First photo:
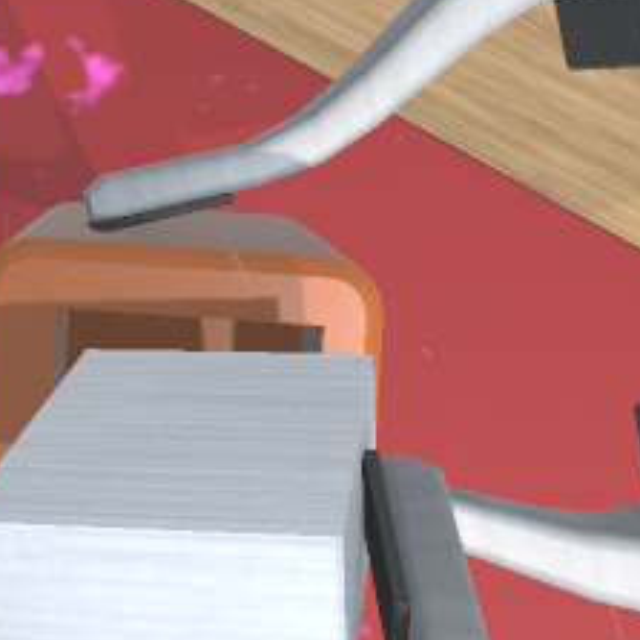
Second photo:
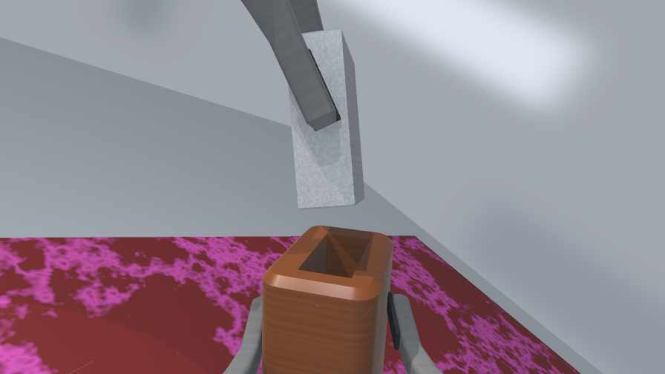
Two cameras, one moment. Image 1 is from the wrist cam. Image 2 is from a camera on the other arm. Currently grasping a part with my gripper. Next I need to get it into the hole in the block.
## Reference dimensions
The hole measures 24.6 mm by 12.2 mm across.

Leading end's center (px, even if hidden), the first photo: (230, 417)
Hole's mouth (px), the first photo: (186, 383)
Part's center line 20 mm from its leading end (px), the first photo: (189, 517)
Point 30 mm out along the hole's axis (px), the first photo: (193, 455)
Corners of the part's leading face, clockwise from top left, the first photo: (92, 352), (368, 357), (372, 484), (98, 475)
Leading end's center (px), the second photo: (335, 204)
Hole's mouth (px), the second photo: (337, 252)
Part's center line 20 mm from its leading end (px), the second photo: (328, 117)
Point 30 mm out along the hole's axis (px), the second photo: (343, 130)
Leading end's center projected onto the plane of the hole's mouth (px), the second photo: (333, 257)
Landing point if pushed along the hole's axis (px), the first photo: (223, 389)
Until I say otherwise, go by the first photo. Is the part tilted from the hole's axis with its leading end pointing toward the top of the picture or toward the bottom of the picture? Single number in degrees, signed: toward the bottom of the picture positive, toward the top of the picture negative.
-9
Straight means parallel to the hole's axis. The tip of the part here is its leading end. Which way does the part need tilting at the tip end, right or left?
Left
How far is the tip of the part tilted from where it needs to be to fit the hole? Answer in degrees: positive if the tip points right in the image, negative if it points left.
+11°
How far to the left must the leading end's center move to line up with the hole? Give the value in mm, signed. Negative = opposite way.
+3.4
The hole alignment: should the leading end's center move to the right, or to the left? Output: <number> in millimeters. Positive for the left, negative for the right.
+3.4
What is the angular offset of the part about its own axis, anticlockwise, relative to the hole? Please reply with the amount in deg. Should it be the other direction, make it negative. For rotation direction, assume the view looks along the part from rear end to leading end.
+5
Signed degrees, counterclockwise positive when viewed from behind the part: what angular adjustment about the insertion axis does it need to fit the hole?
-5
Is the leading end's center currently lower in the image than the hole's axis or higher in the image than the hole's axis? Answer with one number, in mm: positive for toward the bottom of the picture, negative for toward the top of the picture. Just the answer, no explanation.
+0.5
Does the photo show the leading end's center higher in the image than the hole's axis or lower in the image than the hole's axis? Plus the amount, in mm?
0.5 mm lower
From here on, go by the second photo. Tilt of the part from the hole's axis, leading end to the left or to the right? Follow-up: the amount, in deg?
7° right
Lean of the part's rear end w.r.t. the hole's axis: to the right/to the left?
Left
